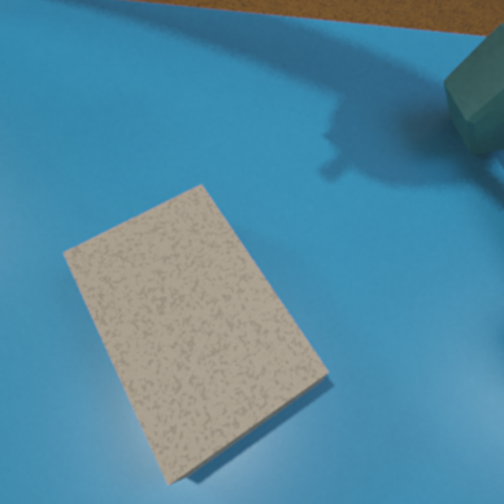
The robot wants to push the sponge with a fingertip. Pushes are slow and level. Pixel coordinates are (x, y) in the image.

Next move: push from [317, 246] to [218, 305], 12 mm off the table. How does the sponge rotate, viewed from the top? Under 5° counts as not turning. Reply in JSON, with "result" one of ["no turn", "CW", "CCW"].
{"result": "no turn"}
